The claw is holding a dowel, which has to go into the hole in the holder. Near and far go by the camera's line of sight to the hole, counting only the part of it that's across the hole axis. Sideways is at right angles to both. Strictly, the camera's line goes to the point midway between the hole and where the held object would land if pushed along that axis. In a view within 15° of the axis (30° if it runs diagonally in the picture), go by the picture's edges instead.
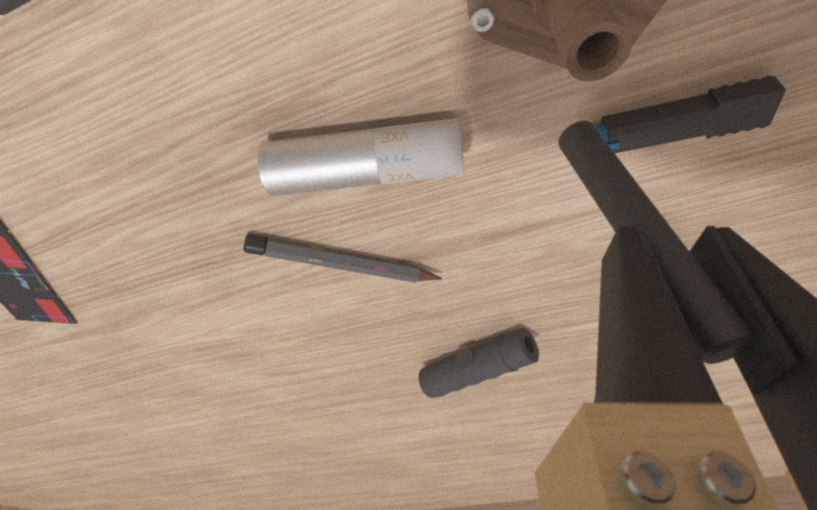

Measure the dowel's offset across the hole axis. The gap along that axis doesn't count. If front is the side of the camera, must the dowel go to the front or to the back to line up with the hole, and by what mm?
To the front, 11 mm.
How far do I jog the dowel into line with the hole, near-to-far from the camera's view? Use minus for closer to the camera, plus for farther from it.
-11 mm
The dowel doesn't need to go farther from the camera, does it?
No, it doesn't.
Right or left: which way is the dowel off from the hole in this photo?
It's off to the left.
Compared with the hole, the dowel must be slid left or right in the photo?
Right
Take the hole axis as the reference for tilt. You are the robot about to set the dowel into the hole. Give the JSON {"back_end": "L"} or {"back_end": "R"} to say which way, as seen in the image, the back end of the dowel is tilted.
{"back_end": "R"}
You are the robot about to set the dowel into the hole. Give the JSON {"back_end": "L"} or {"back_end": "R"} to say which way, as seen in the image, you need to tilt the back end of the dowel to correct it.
{"back_end": "L"}
